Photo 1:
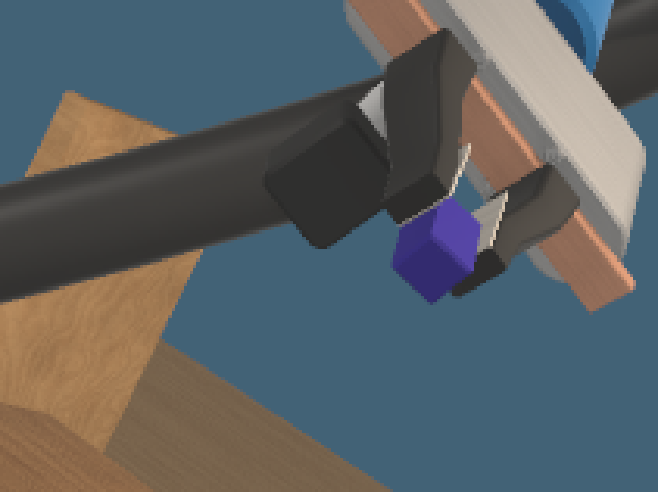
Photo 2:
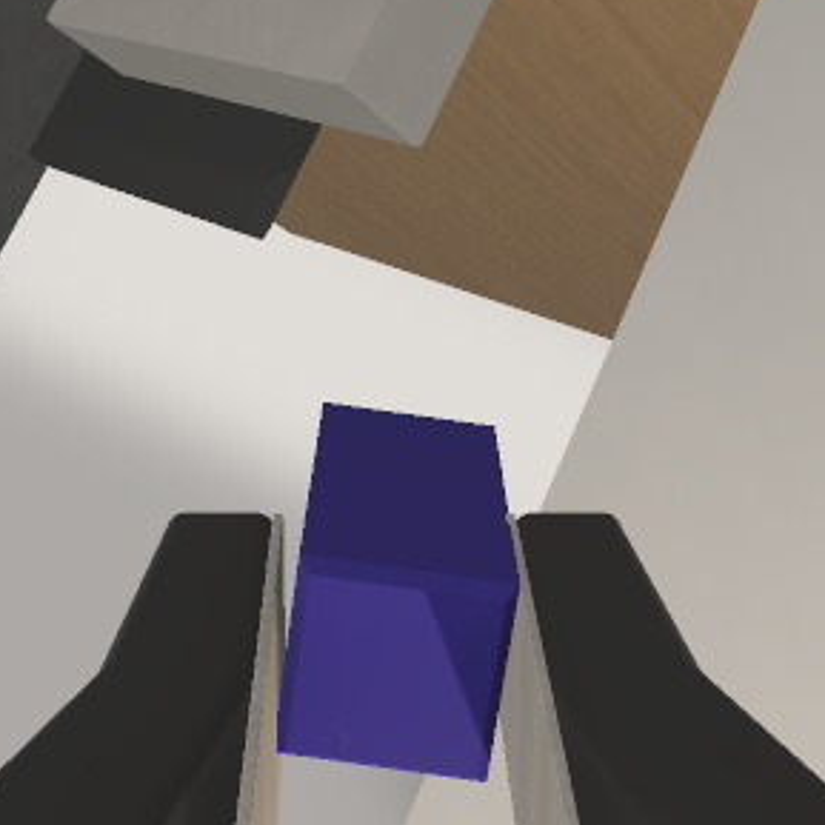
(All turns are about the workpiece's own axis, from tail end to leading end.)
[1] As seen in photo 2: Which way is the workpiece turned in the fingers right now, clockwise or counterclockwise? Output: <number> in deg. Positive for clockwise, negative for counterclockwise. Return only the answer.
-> 8
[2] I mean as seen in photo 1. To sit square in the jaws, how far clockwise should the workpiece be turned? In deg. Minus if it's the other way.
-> 8
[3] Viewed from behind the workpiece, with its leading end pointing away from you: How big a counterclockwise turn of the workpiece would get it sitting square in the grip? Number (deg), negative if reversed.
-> 8
